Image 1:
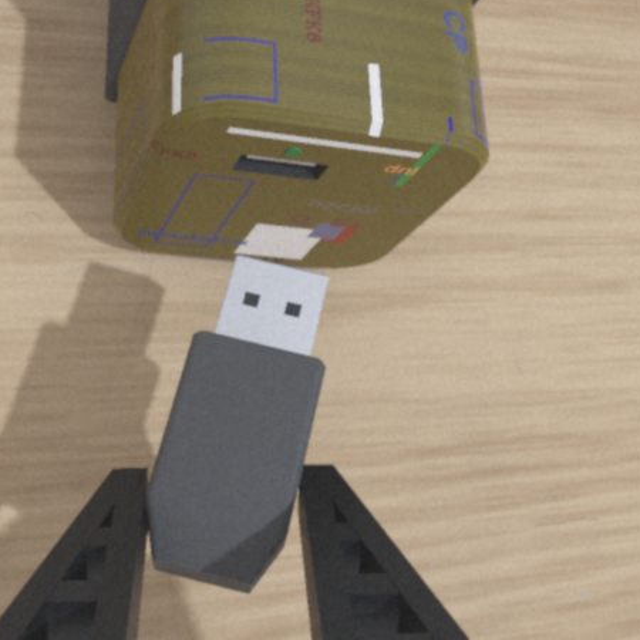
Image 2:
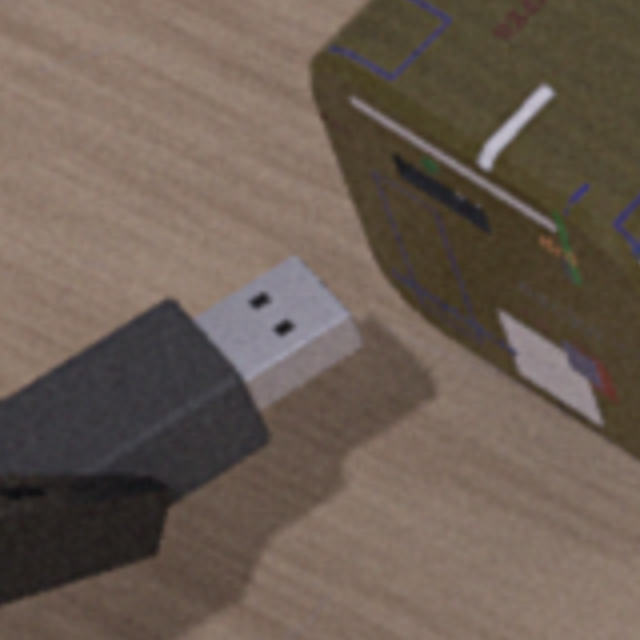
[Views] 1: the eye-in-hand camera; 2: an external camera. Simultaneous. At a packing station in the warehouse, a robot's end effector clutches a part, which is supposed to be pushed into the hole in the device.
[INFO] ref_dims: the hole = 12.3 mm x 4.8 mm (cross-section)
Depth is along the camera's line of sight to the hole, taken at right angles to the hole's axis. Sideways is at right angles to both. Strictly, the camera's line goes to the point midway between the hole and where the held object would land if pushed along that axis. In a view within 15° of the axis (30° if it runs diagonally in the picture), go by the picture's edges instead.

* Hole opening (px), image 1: (280, 167)
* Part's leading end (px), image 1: (281, 272)
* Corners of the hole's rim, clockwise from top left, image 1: (241, 154), (329, 165), (317, 180), (230, 169)
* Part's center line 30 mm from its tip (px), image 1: (221, 501)
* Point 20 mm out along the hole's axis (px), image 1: (284, 309)
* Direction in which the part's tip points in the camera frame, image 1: [0.23, -0.85, 0.48]
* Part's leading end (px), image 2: (331, 298)
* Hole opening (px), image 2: (441, 193)
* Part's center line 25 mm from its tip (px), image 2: (103, 442)
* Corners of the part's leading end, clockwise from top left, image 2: (295, 252), (351, 312), (366, 344), (311, 284)
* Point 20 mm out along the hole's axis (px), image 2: (301, 339)
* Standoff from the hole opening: 1.52 cm
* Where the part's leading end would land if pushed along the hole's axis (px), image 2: (437, 188)
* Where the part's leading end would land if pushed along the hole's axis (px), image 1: (278, 165)

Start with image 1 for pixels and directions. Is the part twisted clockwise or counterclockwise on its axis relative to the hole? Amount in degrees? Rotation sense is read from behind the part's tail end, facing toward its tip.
Counterclockwise, 16 degrees

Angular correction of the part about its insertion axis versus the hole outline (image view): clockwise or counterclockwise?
clockwise

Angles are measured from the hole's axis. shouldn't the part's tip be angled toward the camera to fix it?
yes

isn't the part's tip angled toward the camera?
no

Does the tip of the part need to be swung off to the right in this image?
No.

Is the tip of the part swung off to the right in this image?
Yes.

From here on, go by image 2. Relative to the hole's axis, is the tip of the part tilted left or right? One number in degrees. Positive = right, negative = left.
14

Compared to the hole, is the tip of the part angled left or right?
Right.
